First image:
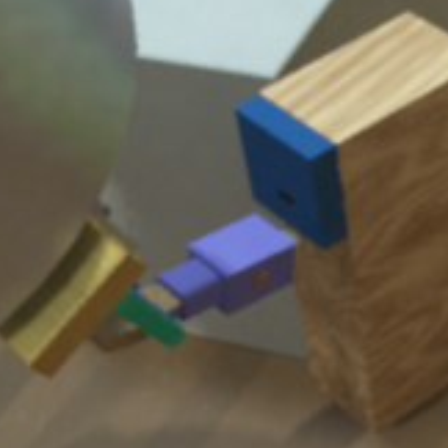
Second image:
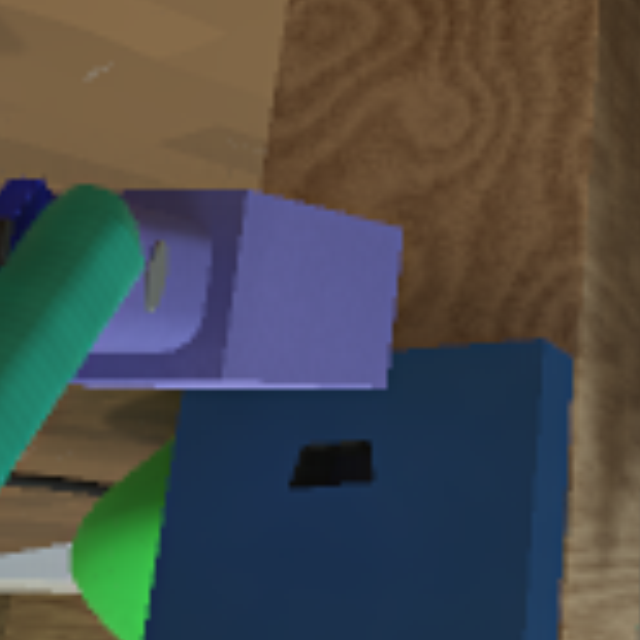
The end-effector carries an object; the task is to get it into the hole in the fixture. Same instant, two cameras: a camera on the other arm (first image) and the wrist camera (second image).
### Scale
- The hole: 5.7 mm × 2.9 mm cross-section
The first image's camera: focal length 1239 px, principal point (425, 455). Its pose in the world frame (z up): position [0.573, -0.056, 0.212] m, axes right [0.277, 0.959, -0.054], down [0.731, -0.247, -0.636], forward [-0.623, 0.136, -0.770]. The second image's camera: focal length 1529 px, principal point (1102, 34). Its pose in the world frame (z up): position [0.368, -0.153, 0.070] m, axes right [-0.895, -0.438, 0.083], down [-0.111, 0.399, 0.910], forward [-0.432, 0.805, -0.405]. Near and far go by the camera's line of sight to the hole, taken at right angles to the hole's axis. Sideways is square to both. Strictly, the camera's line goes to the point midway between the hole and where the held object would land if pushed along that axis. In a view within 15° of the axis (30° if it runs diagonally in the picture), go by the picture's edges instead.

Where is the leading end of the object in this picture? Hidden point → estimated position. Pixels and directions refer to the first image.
(292, 239)

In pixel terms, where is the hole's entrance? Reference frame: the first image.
(286, 199)

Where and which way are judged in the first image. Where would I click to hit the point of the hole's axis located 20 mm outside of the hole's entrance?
(208, 245)

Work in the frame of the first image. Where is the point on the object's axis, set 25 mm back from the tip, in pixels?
(199, 285)

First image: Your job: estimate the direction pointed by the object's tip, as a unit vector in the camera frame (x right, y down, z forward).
[0.69, -0.47, 0.55]

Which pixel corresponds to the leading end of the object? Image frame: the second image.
(343, 313)

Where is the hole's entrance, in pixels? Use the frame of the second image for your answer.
(333, 463)

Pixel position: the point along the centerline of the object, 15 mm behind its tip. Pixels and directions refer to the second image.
(212, 296)

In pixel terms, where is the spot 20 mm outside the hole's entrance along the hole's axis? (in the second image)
(168, 410)

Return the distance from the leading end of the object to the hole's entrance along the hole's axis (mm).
0.5

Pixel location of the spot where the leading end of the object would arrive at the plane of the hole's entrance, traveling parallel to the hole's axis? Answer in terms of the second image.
(346, 315)

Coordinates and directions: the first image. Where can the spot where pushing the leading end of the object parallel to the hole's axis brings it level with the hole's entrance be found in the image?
(294, 238)

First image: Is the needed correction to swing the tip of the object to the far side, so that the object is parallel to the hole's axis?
No

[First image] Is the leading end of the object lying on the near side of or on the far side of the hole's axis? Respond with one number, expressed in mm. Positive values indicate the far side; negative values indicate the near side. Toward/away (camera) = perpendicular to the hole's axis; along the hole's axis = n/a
6.8

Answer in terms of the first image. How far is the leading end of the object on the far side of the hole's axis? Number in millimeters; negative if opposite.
6.8

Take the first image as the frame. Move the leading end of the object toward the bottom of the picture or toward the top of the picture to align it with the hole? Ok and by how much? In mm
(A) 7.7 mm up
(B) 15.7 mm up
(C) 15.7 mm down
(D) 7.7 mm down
A

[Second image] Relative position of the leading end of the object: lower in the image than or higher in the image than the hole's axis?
Higher

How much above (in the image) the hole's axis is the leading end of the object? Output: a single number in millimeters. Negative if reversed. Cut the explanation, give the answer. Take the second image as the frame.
9.1
